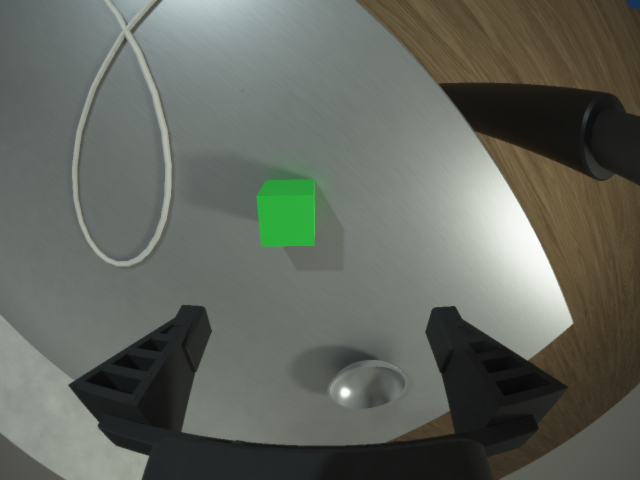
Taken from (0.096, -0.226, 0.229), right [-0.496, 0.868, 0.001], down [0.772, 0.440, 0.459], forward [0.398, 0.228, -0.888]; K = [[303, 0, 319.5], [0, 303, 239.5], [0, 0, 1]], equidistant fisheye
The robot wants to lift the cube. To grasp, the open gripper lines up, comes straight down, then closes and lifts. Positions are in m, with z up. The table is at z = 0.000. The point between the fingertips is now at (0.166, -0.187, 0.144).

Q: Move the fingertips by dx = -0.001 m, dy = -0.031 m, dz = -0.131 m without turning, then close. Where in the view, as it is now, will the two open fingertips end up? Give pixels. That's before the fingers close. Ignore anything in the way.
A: (228, 183) and (342, 182)

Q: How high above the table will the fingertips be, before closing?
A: 0.013 m

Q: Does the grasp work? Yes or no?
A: Yes

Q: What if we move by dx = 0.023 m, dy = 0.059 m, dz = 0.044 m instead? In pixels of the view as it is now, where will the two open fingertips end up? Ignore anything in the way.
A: (309, 477) and (502, 451)

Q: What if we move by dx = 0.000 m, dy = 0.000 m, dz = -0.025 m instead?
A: (224, 282) and (411, 283)

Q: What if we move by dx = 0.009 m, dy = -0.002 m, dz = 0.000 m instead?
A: (199, 330) and (411, 333)

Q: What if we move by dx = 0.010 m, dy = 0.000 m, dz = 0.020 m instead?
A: (188, 370) and (424, 374)

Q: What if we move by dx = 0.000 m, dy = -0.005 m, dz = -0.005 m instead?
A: (201, 306) and (415, 308)

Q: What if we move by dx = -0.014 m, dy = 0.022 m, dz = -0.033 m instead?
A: (281, 273) and (457, 271)

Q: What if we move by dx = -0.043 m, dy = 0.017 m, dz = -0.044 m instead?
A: (302, 209) and (477, 213)

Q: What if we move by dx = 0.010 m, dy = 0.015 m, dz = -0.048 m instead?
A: (254, 283) and (411, 283)
